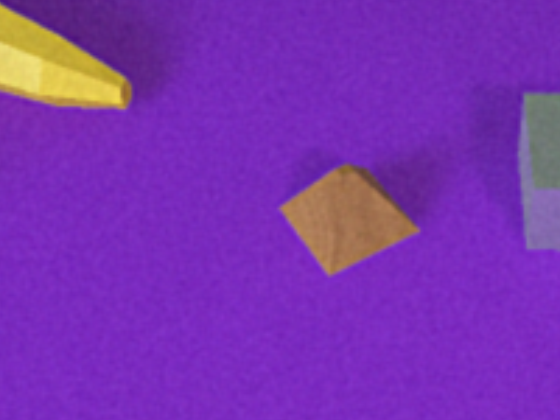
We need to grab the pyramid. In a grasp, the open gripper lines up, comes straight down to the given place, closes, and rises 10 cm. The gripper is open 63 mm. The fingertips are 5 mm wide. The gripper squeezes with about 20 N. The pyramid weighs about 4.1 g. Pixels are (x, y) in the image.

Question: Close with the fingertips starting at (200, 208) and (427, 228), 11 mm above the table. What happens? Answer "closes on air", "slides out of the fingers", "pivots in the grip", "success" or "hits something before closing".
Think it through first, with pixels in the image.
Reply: Way in: clear.
The fingers overlap it by 4 mm from their tips.
They meet a corner or a slope.
That's too steep for friction to hold.
Answer: slides out of the fingers
